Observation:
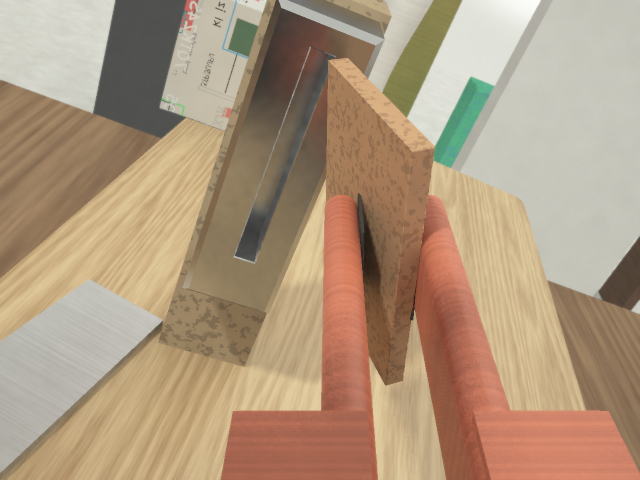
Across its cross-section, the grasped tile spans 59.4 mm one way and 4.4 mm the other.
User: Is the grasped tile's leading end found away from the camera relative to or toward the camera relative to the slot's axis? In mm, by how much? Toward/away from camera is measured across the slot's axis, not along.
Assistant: Toward, 1.7 mm

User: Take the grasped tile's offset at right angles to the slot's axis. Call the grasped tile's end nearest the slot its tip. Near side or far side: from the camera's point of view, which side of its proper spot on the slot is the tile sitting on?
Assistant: Near side

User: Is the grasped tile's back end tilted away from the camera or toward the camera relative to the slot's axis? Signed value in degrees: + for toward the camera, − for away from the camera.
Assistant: -5

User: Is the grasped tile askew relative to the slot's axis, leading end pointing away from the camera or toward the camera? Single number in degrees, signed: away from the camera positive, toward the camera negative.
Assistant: -5

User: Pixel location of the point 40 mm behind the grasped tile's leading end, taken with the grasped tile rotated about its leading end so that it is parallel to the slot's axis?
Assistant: (335, 270)

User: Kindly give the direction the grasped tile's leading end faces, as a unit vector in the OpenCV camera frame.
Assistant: [-0.34, -0.58, 0.74]

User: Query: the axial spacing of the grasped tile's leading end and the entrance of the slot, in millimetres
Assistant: 7.9 mm

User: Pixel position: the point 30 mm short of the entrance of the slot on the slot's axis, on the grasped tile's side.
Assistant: (270, 224)

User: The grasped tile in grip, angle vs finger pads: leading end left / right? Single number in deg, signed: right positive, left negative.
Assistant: -20

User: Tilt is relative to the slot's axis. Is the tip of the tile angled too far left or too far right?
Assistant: Too far left

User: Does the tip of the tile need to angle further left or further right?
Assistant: Further right

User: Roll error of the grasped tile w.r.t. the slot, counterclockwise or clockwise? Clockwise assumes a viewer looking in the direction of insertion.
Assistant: Counterclockwise

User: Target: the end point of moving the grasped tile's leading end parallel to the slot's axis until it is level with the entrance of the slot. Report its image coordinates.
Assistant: (334, 164)

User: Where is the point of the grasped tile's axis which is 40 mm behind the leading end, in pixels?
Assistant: (405, 281)

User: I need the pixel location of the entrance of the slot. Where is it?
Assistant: (279, 165)

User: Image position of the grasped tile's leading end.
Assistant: (334, 177)
